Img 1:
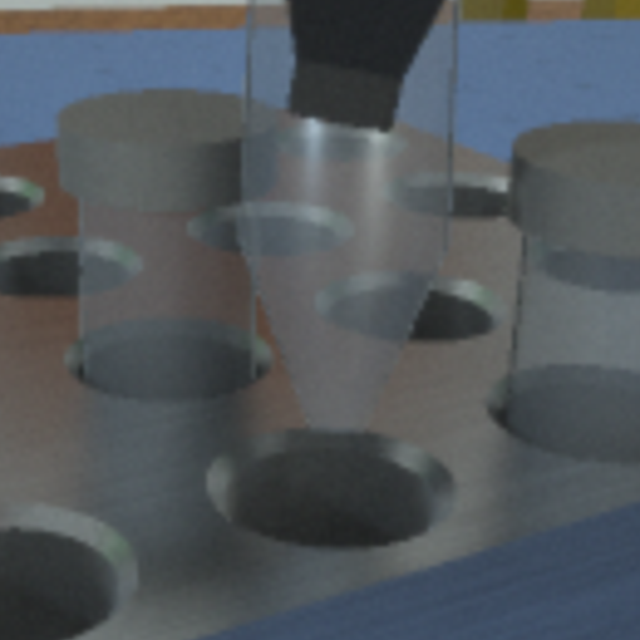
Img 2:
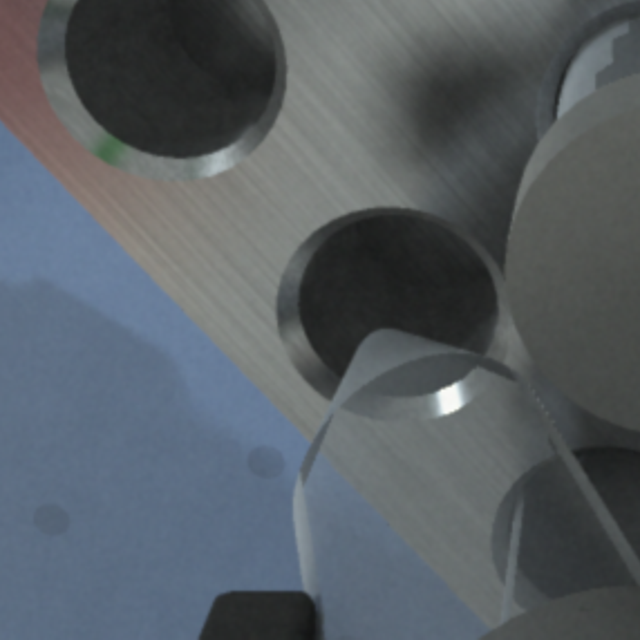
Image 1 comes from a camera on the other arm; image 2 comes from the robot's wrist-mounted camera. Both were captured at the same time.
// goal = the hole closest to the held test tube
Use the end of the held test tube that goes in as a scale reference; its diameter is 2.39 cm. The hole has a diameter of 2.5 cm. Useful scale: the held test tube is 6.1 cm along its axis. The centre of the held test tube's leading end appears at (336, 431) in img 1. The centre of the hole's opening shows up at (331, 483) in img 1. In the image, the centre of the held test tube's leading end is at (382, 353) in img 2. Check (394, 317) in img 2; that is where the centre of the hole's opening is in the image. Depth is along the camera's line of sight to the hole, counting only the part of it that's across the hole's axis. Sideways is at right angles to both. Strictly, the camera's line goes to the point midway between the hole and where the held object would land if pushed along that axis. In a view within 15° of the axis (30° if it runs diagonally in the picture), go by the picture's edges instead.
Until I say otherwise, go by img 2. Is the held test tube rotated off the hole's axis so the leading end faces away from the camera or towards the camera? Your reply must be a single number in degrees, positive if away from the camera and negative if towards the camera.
12

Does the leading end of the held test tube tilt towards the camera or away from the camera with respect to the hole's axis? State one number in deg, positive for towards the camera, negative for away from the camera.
-12

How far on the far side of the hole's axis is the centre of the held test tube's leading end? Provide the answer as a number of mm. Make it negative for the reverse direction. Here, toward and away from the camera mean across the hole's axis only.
0

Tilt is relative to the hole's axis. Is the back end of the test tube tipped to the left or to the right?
right

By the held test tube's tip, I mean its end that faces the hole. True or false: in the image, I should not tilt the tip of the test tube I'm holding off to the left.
True
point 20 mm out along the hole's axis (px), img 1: (339, 323)
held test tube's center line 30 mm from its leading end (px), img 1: (346, 168)
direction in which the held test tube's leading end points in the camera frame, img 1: [-0.04, 1.00, 0.01]
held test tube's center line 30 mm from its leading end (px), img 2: (452, 542)
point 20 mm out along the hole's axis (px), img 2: (347, 433)
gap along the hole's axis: 7 mm
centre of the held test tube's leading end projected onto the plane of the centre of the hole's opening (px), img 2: (396, 319)
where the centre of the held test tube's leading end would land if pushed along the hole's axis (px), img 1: (333, 482)

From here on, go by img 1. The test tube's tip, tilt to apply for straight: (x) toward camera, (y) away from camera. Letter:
y

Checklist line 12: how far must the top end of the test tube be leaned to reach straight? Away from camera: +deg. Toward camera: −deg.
-25°

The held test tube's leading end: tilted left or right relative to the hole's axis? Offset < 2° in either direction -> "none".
none
